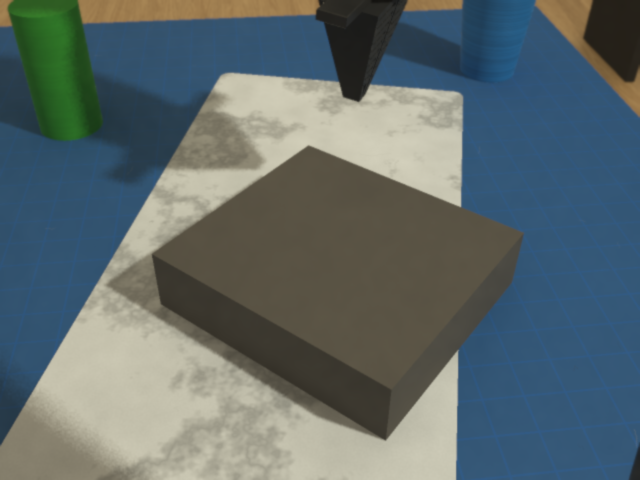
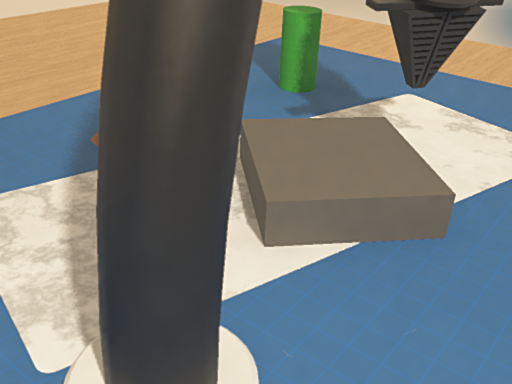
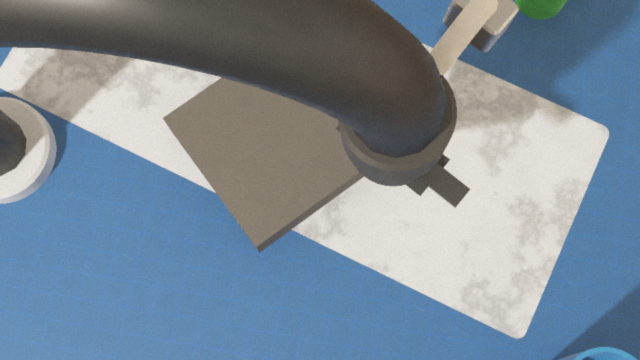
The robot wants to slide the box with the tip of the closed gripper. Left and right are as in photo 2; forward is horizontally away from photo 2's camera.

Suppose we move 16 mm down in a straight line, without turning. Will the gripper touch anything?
No
